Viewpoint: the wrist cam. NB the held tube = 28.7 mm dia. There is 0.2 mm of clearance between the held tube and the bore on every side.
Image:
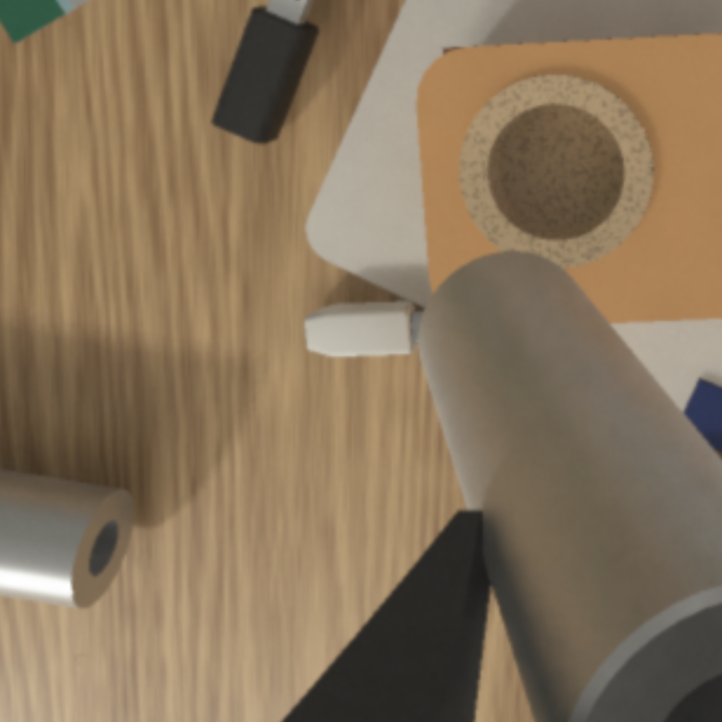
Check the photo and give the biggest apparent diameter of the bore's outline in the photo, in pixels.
138 px
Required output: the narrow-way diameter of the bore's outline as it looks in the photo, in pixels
135 px
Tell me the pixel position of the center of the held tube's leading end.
[505, 333]
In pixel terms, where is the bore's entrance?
[555, 172]
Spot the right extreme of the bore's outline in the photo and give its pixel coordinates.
[624, 172]
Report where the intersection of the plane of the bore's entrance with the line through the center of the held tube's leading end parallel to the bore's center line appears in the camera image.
[542, 275]
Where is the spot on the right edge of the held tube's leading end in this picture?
[588, 322]
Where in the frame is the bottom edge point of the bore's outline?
[556, 240]
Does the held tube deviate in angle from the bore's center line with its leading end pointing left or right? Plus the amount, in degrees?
Left, 20.9°
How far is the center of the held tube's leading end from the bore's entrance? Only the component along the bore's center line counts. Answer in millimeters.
Unclear when looking along the axis: about 42 to 64 mm. A side view would help.
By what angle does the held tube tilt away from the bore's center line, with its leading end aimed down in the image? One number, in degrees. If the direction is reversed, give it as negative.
-7.4
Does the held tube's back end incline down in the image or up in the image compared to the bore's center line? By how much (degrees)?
Down, 7.4°
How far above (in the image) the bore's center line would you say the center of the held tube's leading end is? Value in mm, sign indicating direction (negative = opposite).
-22.1
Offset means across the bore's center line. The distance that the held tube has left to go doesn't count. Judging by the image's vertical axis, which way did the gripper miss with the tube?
Down
